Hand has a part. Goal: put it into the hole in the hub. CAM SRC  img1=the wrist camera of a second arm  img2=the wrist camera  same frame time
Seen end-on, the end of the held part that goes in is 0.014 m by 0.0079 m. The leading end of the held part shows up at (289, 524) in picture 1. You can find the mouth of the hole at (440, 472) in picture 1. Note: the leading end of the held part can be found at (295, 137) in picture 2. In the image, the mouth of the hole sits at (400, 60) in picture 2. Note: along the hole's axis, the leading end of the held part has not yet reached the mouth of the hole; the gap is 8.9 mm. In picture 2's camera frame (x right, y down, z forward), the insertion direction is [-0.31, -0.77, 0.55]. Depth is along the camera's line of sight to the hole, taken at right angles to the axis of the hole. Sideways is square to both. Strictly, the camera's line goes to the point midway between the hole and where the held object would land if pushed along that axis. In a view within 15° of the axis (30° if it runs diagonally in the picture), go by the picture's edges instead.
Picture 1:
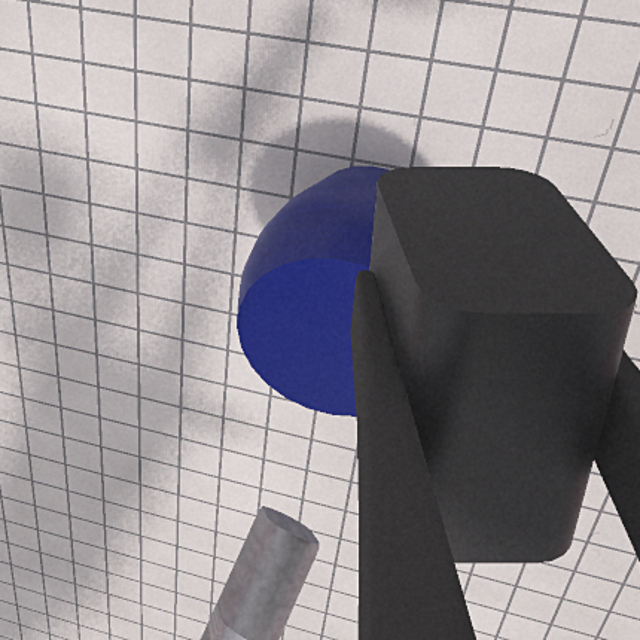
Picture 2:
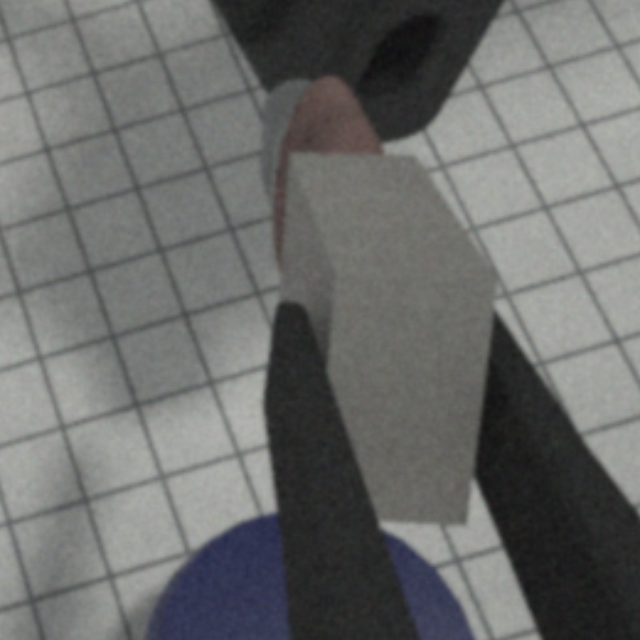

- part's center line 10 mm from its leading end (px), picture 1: (258, 594)
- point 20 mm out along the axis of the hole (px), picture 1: (423, 580)
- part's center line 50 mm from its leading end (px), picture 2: (365, 309)
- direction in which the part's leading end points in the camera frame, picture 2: [0.10, -0.33, 0.94]
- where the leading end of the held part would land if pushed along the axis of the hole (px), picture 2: (262, 81)
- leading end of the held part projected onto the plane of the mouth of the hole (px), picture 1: (292, 474)

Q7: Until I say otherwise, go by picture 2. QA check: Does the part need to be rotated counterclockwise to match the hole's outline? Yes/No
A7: No

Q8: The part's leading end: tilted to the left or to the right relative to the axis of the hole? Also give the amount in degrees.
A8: right, 0.6°

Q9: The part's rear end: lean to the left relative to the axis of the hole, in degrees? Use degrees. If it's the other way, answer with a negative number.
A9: 0.6

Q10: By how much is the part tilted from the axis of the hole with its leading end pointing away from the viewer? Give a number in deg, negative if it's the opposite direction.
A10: 42.1

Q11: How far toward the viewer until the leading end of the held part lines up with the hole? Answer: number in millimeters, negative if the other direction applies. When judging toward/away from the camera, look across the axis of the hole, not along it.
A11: -12.2

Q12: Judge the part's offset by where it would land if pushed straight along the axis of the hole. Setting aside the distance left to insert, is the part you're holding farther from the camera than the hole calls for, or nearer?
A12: Nearer

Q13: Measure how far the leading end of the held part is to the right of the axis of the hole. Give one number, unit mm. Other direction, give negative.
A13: -14.8

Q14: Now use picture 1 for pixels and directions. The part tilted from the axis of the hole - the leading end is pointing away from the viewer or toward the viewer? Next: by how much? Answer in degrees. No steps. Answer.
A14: away, 39.0°

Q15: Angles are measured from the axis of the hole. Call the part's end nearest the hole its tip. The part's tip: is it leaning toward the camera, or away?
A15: away
